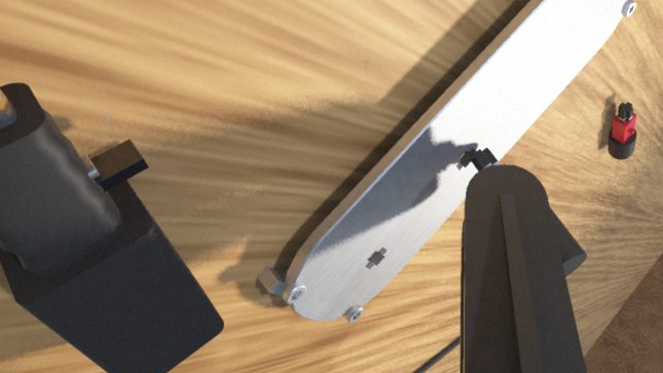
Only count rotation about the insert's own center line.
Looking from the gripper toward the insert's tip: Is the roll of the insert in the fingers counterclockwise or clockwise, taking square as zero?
Counterclockwise
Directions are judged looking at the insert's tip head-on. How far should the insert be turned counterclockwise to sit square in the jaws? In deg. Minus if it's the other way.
28
